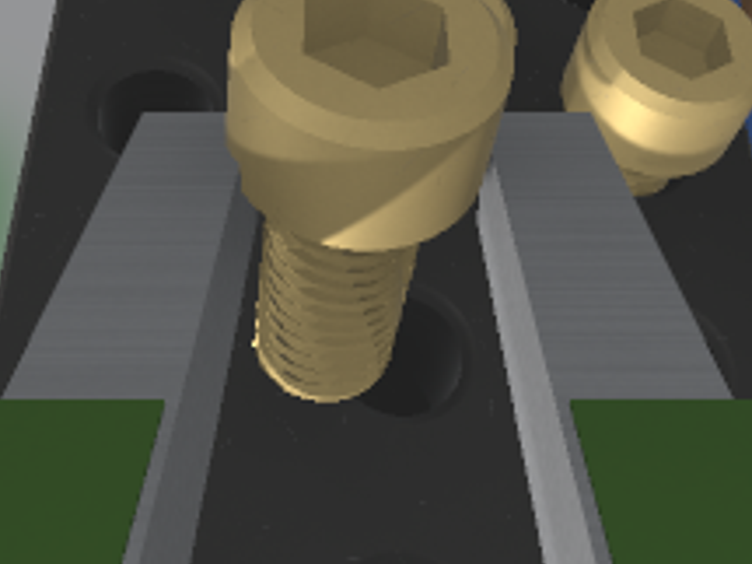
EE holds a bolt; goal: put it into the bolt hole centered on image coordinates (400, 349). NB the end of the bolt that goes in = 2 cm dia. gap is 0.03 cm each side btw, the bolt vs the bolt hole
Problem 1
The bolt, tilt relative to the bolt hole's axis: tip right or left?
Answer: right
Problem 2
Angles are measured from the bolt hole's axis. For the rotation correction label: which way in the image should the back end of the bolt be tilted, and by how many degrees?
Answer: Right, 2.4°
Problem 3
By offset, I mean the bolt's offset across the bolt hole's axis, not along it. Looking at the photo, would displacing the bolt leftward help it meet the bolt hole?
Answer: No
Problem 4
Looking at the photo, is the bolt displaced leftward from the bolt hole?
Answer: Yes
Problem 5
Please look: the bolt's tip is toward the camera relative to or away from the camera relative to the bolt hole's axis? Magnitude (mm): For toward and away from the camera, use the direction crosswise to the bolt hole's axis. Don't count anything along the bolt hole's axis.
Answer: toward, 11.1 mm
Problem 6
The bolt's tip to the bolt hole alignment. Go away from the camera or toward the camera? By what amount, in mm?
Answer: away, 11.1 mm
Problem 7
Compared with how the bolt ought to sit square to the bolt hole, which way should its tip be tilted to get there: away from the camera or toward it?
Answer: Away from the camera
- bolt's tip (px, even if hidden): (323, 342)
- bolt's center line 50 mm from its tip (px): (364, 98)
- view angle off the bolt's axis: 33.2 degrees
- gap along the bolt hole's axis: 17.5 mm
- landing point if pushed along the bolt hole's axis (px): (312, 391)
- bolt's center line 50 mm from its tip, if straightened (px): (367, 147)
